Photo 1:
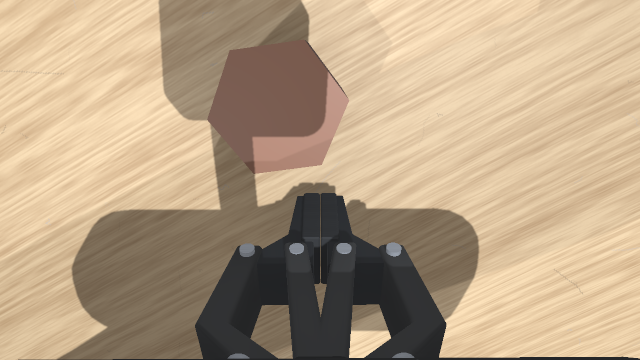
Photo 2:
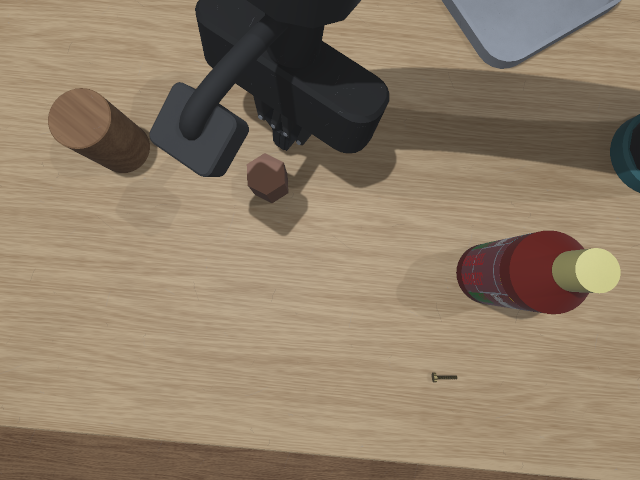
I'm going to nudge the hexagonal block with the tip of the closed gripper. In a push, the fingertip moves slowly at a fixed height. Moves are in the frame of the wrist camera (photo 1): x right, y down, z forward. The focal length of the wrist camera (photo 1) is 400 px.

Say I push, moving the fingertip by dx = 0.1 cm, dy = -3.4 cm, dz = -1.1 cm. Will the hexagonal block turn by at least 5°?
Yes

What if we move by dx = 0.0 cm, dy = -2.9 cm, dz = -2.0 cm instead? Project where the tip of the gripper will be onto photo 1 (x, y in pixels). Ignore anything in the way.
(320, 134)

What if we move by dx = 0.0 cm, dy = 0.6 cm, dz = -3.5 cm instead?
(320, 245)
